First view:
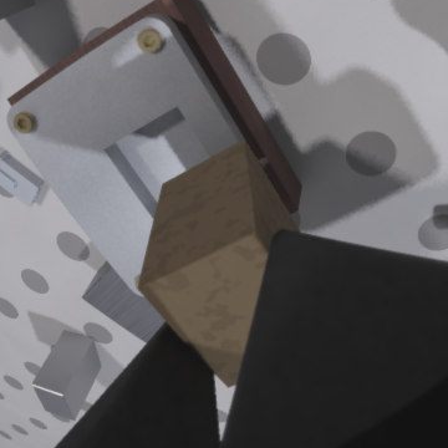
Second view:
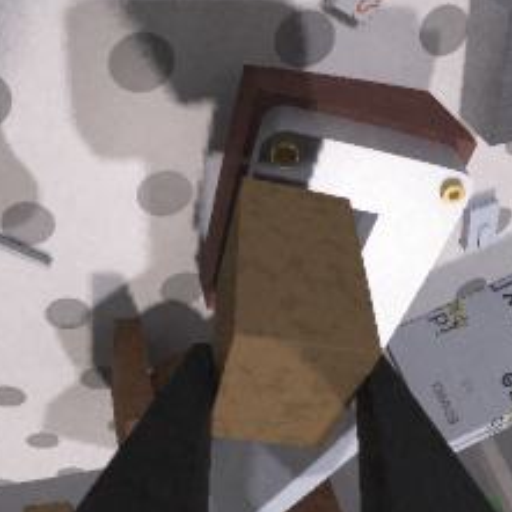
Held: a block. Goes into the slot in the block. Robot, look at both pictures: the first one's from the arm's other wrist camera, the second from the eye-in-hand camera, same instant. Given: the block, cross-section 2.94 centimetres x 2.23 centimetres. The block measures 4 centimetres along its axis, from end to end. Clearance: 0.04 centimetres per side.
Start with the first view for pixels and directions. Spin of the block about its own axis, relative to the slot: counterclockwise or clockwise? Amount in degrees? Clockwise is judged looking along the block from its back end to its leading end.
0°

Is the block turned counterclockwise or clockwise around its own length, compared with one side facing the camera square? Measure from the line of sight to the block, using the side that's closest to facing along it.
Counterclockwise

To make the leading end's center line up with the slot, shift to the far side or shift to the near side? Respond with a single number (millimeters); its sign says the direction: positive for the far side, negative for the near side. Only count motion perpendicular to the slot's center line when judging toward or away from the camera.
-1.6

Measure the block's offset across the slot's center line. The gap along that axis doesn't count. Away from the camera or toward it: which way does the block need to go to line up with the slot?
toward

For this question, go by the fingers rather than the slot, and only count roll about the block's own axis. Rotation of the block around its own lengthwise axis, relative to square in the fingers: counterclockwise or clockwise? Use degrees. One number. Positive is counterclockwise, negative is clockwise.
-14
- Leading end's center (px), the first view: (233, 209)
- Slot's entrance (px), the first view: (170, 175)
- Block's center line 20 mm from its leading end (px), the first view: (236, 255)
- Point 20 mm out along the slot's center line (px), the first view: (162, 211)
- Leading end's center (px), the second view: (279, 242)
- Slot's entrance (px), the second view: (315, 251)
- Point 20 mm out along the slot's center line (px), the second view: (322, 310)
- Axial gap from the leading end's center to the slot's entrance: 12.8 mm
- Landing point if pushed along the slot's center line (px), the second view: (278, 207)
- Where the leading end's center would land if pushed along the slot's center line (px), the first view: (232, 186)
